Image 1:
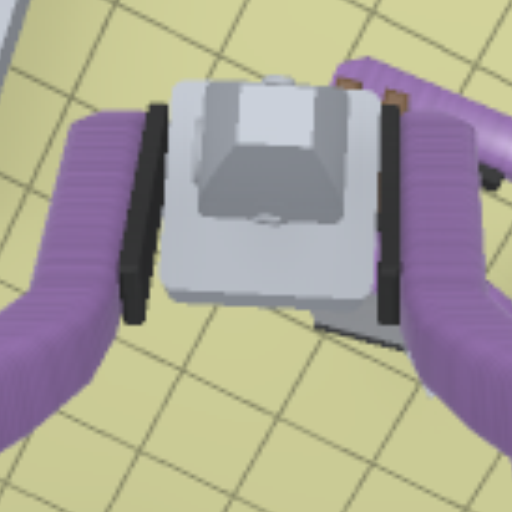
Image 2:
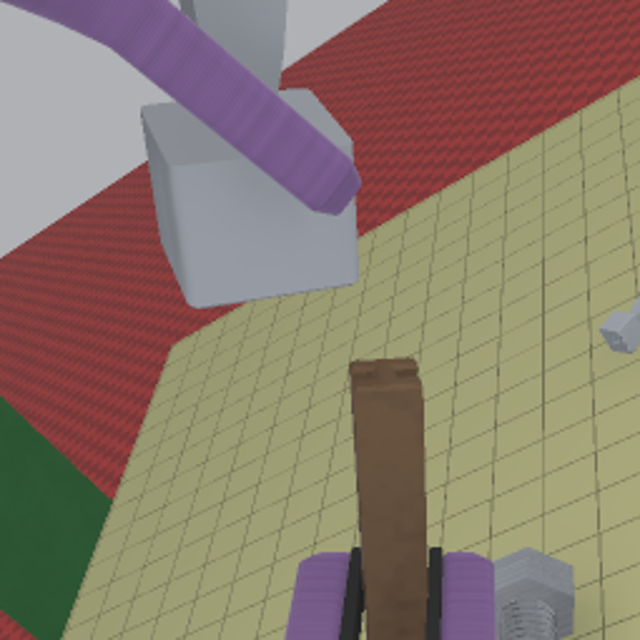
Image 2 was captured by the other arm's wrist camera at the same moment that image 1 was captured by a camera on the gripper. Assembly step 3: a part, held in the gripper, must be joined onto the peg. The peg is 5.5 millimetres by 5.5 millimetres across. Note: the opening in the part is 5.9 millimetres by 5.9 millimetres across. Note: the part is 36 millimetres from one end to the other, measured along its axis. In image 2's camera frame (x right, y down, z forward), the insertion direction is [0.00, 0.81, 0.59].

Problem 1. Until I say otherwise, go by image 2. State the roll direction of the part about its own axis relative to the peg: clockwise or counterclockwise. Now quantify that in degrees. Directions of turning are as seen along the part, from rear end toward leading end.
Counterclockwise, 12°
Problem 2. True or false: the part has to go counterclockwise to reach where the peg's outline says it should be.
False.
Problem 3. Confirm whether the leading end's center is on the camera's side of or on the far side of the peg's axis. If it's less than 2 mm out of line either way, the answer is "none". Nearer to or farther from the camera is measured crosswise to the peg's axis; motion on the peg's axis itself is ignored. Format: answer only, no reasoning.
Far side
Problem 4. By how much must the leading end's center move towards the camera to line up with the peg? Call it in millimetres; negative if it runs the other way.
+3.8
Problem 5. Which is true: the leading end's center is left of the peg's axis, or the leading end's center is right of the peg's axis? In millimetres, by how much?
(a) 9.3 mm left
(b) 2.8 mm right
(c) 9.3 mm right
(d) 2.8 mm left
a
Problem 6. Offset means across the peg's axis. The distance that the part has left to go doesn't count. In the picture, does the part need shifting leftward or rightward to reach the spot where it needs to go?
It needs shifting rightward.
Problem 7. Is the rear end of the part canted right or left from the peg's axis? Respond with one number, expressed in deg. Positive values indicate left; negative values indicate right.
0
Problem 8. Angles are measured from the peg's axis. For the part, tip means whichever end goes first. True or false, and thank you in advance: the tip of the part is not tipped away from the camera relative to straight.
False
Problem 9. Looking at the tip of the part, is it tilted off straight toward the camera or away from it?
Away
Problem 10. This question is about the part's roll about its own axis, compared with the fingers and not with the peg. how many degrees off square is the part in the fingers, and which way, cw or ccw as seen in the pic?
2° cw
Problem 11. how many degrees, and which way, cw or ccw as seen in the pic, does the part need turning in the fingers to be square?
2° ccw
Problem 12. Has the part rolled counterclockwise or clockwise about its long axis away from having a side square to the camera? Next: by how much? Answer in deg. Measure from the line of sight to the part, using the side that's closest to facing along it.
Counterclockwise, 11°
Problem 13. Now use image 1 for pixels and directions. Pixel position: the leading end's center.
(270, 211)
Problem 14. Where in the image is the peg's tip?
(364, 119)
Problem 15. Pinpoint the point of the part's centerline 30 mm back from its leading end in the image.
(275, 135)
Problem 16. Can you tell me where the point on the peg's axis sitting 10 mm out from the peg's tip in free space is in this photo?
(362, 90)
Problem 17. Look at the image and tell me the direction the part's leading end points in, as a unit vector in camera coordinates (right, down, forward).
[-0.08, 0.17, 0.98]
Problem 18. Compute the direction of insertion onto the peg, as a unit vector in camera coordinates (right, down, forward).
[-0.02, 0.18, 0.98]
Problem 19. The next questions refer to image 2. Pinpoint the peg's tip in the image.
(385, 371)
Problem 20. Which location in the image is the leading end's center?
(258, 262)
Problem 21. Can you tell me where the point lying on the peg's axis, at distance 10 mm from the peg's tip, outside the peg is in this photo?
(379, 249)
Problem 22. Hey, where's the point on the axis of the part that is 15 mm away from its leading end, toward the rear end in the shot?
(236, 61)
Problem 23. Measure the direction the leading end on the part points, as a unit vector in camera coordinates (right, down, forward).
[-0.01, 0.77, 0.64]
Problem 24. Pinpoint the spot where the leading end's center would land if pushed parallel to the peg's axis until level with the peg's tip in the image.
(268, 357)
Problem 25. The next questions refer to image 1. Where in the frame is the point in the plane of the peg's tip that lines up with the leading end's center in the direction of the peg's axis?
(276, 227)
